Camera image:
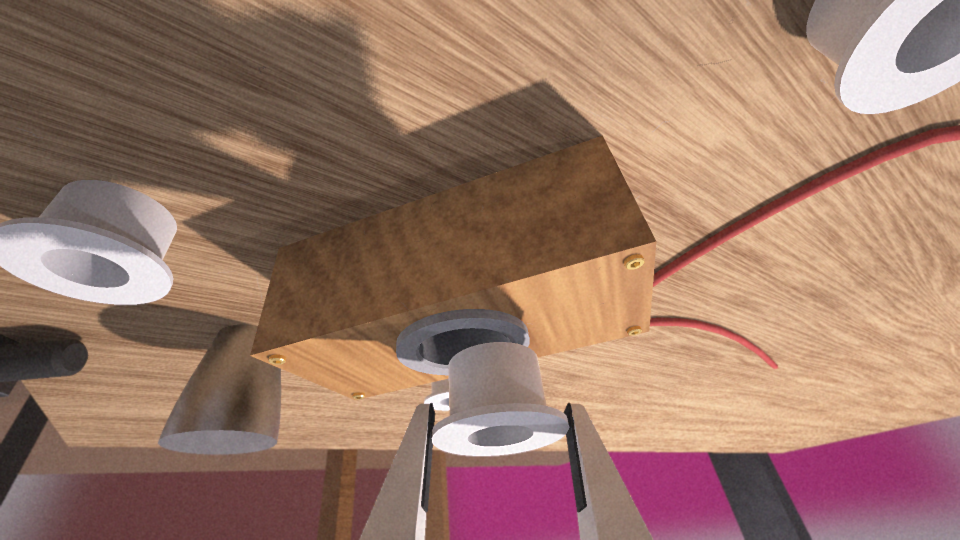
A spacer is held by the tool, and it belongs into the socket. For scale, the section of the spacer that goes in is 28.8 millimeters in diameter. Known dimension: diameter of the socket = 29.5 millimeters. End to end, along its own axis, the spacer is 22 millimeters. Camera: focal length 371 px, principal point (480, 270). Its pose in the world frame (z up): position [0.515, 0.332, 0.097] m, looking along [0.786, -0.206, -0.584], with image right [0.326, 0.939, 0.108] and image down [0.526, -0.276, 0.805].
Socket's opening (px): (464, 350)
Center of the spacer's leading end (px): (493, 364)
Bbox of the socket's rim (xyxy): [418, 329, 507, 367]
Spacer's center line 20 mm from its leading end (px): (499, 428)
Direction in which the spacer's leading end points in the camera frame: [-0.07, -0.76, 0.65]
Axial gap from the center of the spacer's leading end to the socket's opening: 6 mm
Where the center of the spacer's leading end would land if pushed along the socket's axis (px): (490, 347)
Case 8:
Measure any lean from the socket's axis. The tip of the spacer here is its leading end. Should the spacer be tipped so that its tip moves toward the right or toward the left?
Its tip should move toward the left.
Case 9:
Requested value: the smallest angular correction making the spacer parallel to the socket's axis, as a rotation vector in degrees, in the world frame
[0, 5, 0]
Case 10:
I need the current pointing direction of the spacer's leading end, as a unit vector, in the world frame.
[0.09, 0.01, -1.00]
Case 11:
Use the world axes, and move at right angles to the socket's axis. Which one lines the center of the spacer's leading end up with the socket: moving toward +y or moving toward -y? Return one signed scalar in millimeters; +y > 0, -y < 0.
-8
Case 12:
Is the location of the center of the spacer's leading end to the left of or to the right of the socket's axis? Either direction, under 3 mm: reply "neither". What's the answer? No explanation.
Right
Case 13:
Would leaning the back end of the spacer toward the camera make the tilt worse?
Yes
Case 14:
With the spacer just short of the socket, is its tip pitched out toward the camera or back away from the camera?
Back away from the camera
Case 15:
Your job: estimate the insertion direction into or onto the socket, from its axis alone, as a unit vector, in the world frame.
[0.00, 0.00, -1.00]
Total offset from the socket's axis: 9 mm
